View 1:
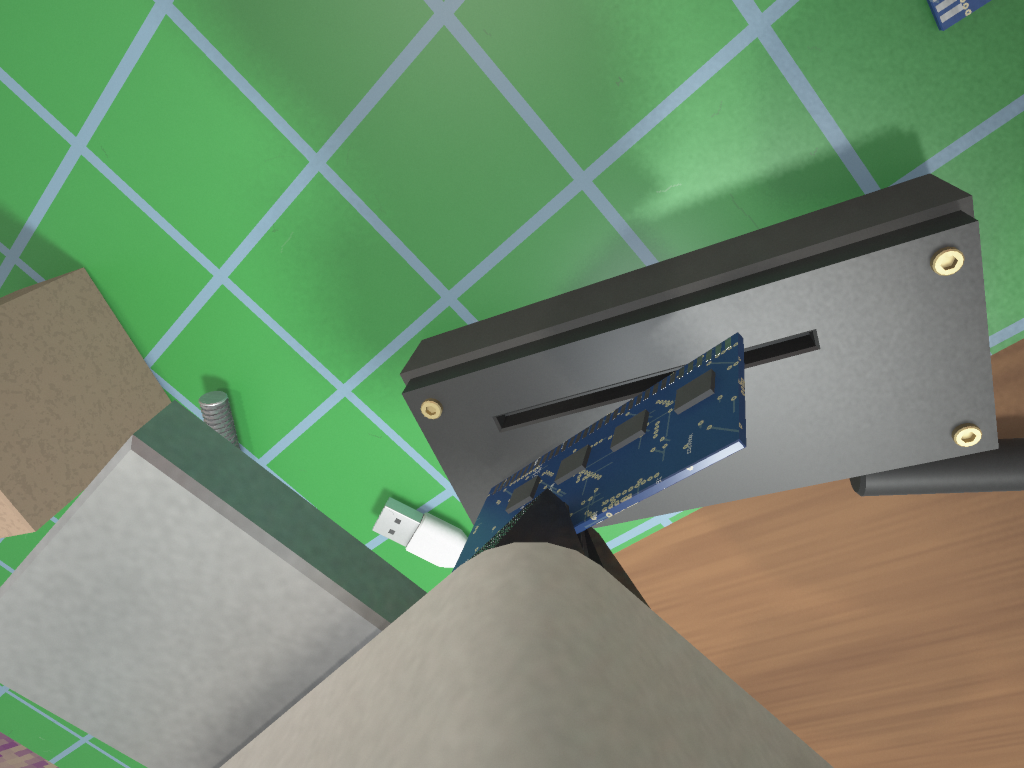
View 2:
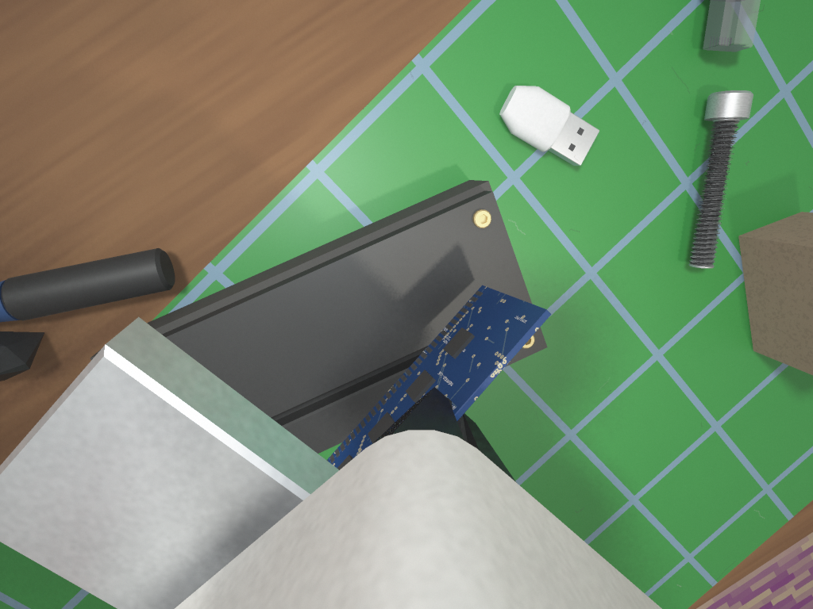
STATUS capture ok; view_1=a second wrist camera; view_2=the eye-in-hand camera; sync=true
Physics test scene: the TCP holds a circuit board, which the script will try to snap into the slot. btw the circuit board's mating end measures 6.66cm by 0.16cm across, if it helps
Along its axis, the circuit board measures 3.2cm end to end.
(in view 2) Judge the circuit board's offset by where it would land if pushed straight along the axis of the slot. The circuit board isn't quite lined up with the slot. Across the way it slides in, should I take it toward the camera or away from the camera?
away

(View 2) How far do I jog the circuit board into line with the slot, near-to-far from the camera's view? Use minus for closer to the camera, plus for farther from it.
+1.8 mm

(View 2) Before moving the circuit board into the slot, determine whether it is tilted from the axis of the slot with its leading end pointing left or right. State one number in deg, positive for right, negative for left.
-7

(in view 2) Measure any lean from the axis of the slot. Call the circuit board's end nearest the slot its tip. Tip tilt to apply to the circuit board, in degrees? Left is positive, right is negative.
-7°

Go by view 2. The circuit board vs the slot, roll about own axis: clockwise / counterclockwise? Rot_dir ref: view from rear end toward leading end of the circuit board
Counterclockwise

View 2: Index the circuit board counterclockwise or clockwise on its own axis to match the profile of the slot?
Clockwise

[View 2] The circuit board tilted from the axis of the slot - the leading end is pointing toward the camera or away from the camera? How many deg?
1° away
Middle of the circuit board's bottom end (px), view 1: (599, 423)
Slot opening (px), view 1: (643, 385)
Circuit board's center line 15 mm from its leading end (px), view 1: (586, 468)
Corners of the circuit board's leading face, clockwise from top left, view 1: (495, 485), (731, 335), (737, 341), (499, 489)
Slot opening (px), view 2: (366, 381)
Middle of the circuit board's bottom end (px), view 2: (401, 379)
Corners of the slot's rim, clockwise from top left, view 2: (253, 427), (473, 327), (477, 337), (259, 437)
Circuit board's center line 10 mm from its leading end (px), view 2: (412, 392)
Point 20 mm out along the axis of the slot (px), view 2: (374, 413)
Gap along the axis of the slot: 9.7 mm
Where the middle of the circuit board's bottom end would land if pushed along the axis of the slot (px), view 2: (396, 366)
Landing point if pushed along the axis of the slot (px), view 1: (601, 399)
